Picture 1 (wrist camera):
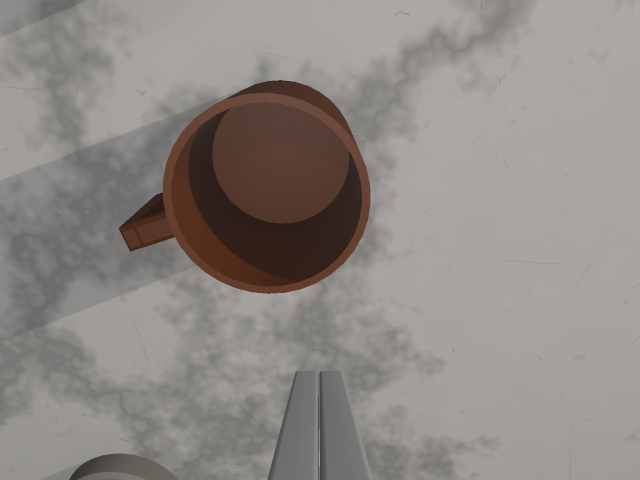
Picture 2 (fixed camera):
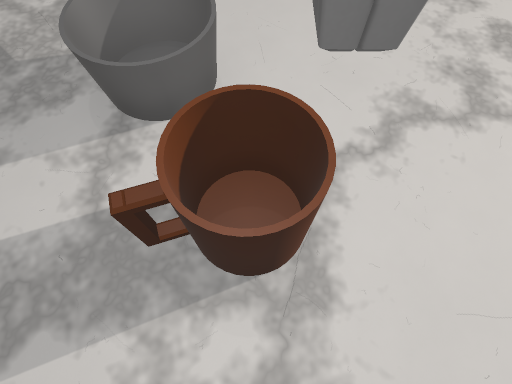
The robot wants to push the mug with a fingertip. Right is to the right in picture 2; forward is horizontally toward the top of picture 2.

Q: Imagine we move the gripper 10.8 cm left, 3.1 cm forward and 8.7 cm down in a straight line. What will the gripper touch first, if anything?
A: Nothing
